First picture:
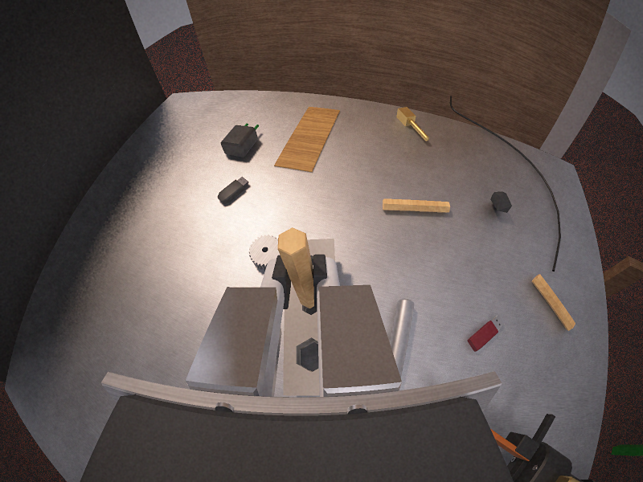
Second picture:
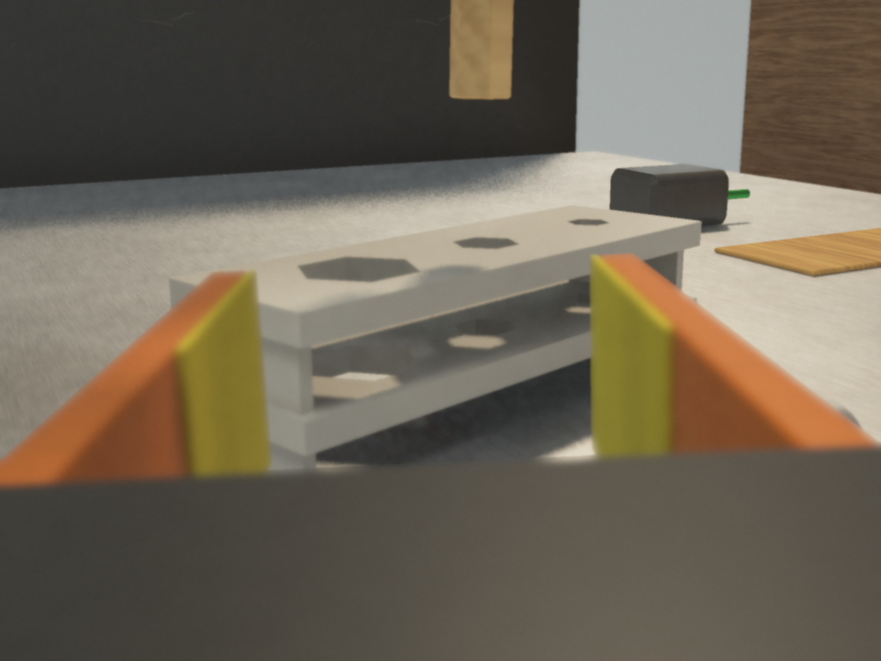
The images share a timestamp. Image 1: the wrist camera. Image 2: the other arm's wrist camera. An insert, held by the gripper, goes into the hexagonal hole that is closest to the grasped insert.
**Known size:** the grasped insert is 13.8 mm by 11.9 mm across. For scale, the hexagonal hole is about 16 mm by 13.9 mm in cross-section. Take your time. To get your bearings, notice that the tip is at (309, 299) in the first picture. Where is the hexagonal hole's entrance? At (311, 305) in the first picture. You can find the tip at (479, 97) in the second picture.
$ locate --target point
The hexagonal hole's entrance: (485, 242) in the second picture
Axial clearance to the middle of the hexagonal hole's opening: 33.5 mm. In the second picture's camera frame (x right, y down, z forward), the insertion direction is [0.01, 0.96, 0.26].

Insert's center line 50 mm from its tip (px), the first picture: (300, 268)
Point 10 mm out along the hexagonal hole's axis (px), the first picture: (309, 302)
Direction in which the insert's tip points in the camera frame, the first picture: [0.06, 0.51, 0.86]
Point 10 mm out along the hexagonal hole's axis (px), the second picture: (485, 200)
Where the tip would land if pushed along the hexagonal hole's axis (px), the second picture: (479, 246)
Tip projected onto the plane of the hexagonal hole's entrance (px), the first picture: (313, 311)
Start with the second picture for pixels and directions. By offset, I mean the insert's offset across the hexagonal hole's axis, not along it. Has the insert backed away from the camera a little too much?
No
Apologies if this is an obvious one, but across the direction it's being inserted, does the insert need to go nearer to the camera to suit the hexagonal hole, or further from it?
further
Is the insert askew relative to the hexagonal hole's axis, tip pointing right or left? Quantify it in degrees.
Left, 1.1°
